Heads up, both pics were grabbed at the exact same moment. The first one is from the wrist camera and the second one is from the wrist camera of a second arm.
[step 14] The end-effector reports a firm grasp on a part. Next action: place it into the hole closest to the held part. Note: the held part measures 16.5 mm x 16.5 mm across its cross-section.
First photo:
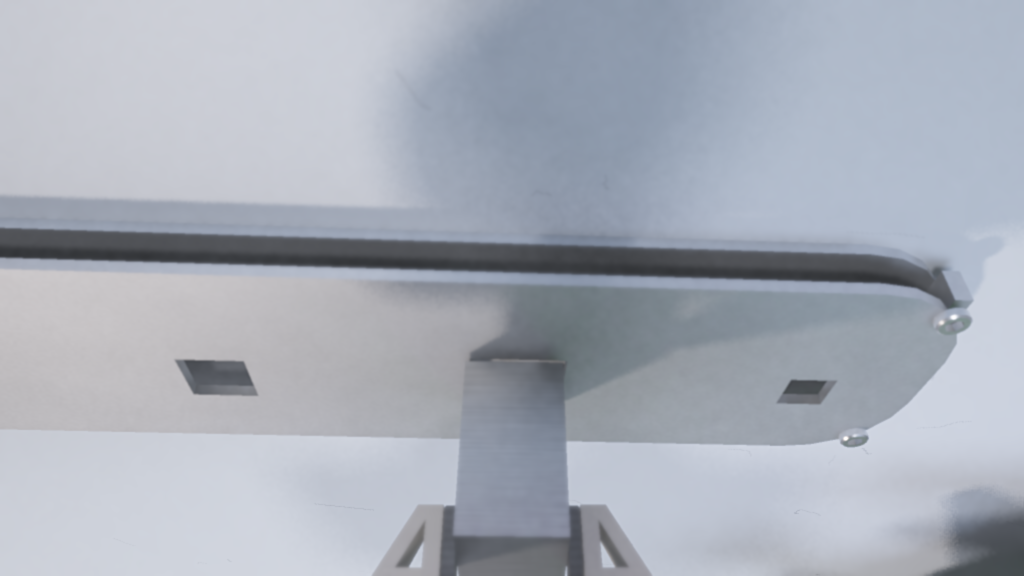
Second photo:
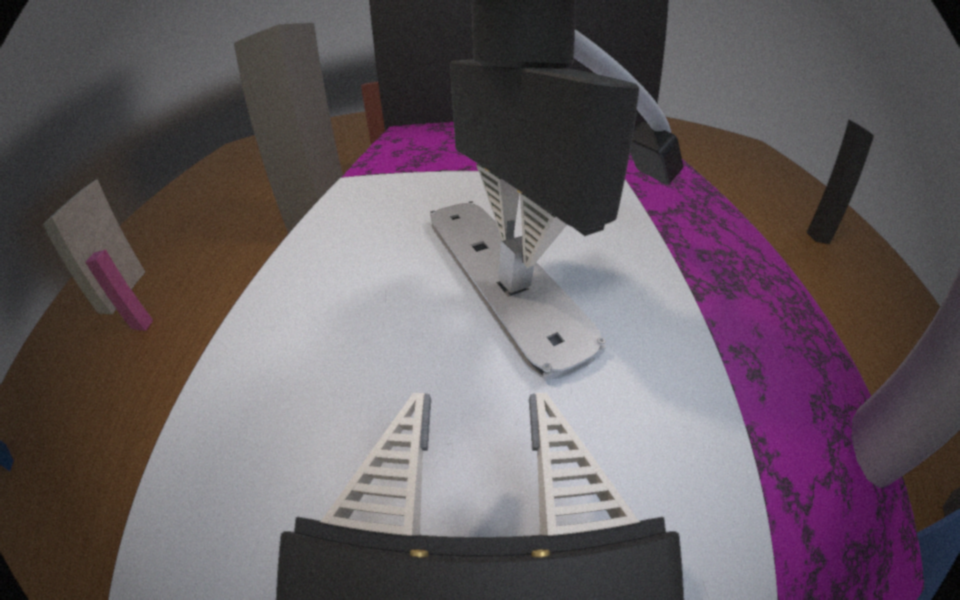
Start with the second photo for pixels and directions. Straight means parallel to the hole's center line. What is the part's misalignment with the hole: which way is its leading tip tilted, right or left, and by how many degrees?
Left, 3 degrees
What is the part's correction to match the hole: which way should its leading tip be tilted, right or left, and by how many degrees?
Right, 3 degrees
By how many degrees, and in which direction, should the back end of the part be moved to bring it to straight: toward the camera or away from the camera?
3°, toward the camera
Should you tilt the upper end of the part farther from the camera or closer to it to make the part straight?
closer
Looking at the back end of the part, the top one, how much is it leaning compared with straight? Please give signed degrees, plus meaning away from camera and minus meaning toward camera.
+3°
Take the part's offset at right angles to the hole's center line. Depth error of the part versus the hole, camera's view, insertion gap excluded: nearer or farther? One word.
farther
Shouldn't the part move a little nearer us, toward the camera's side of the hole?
Yes
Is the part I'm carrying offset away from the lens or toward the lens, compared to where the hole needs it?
It's offset away from the lens.
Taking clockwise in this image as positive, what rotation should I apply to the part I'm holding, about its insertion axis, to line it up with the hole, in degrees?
+3°
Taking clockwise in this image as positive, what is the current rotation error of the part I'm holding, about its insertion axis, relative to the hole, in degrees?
-3°
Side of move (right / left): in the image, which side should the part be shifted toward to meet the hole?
Left
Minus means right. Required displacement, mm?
1.2 mm
